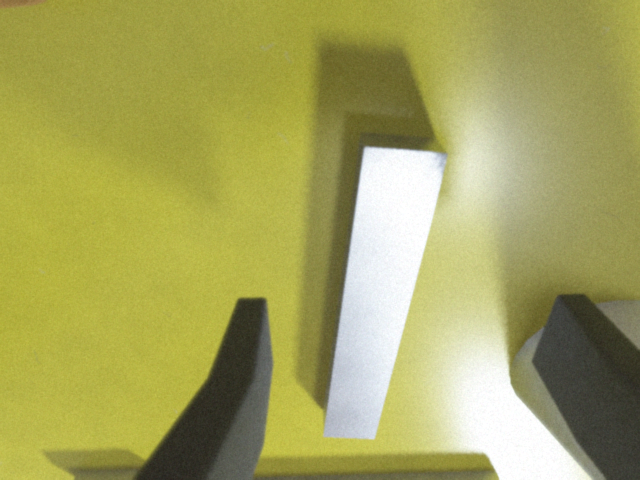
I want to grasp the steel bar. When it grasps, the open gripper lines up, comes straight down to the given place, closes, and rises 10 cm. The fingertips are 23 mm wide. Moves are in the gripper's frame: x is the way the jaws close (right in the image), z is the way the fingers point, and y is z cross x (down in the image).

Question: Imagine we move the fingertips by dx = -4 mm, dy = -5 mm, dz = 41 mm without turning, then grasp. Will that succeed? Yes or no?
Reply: Yes

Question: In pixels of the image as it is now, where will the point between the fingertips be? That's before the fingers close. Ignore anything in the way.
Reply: (371, 225)

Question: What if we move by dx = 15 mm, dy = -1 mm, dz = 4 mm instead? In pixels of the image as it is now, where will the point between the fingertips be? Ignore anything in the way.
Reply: (465, 318)

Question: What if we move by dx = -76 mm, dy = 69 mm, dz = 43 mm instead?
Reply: (186, 379)

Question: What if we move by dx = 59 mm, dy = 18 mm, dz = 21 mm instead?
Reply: (584, 321)

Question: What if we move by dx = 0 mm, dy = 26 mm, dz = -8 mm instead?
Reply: (401, 429)
